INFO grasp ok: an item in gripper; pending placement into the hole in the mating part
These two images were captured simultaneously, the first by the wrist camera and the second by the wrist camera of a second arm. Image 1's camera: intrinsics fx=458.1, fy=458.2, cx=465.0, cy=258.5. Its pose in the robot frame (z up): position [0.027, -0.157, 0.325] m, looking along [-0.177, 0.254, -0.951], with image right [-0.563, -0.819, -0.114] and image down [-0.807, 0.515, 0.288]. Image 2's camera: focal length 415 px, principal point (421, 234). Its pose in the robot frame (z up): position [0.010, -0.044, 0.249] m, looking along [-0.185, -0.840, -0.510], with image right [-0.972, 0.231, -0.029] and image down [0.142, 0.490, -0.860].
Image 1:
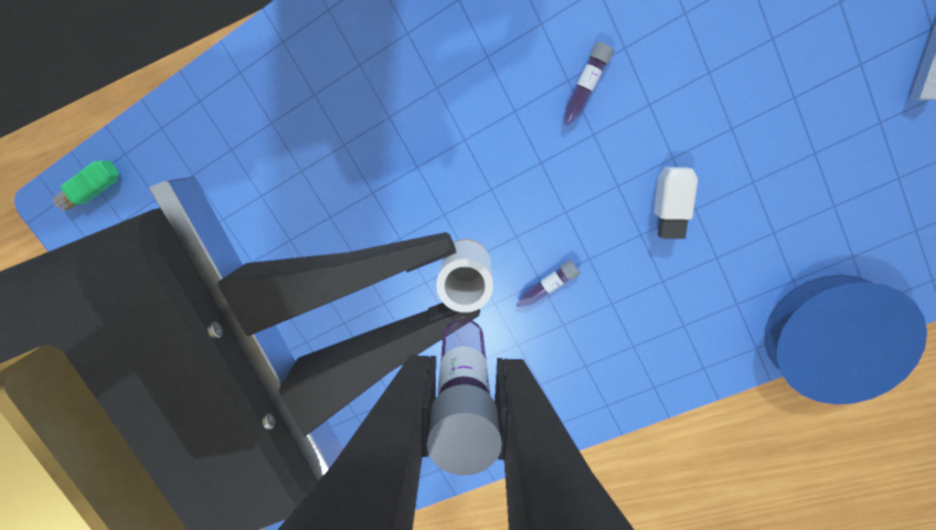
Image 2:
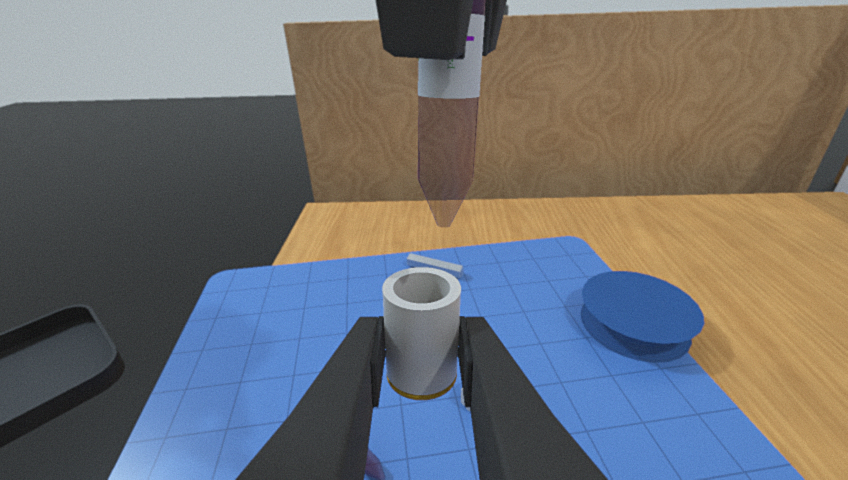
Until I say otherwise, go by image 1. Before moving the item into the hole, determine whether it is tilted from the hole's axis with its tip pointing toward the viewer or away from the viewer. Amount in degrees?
0 deg
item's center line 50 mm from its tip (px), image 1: (464, 439)
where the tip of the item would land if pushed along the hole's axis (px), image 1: (464, 300)
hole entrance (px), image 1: (464, 286)
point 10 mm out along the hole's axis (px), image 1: (464, 297)
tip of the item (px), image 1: (463, 321)
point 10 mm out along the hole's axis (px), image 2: (421, 247)
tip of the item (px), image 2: (443, 224)

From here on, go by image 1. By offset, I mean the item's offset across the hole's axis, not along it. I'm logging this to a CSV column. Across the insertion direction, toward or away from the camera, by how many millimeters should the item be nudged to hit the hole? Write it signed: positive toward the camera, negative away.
4.9
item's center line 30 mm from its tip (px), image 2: (449, 66)
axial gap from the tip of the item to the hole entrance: 16.2 mm
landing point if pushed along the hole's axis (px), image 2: (442, 291)
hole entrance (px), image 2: (421, 286)
